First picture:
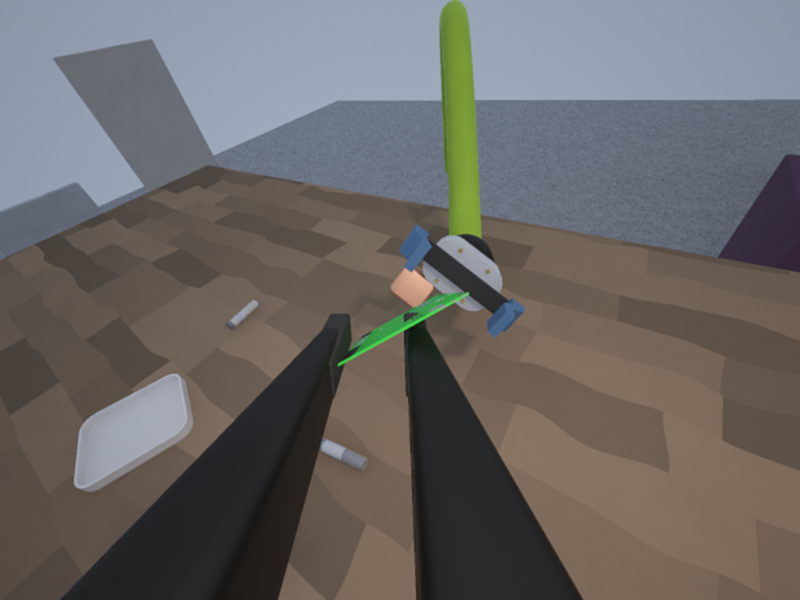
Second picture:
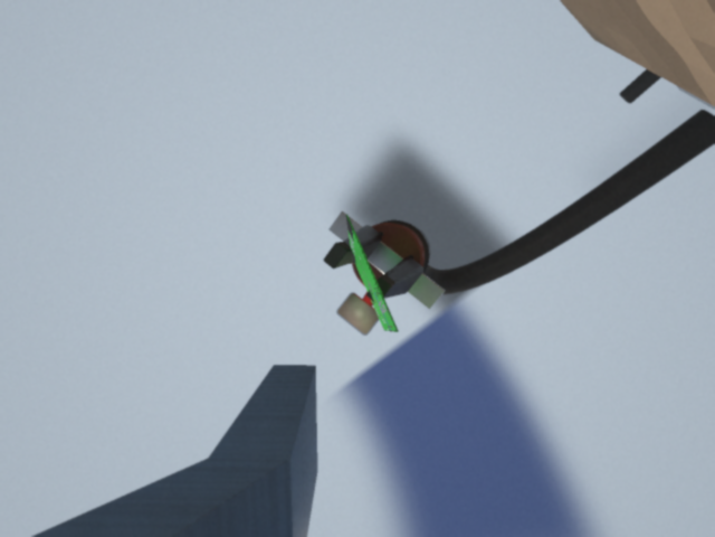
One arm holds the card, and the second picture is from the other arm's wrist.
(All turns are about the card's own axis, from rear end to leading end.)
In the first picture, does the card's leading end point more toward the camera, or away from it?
away
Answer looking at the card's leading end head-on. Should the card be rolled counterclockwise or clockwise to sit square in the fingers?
counterclockwise
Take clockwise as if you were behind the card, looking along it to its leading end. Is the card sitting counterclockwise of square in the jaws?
yes
